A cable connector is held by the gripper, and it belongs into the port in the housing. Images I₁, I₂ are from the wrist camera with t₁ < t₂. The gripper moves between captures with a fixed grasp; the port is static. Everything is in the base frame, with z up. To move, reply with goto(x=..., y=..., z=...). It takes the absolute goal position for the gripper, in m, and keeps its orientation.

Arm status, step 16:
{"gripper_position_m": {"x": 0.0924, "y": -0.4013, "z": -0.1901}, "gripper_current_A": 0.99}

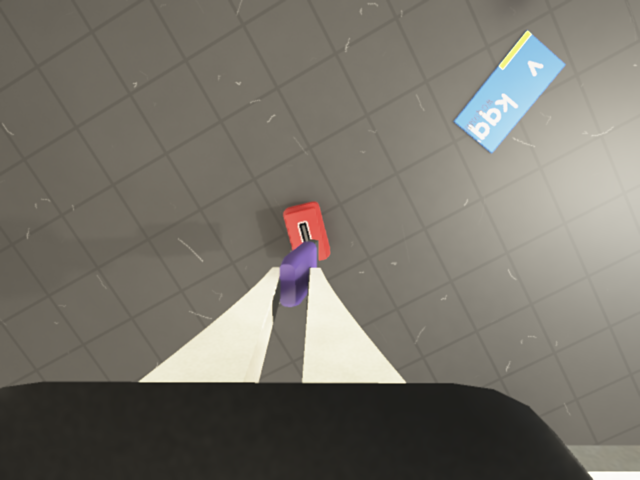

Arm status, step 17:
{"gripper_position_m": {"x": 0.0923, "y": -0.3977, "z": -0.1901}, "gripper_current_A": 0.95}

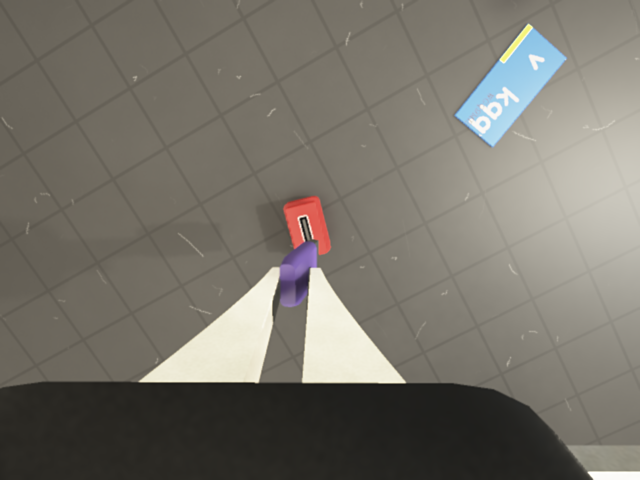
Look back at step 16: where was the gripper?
{"x": 0.0924, "y": -0.4013, "z": -0.1901}
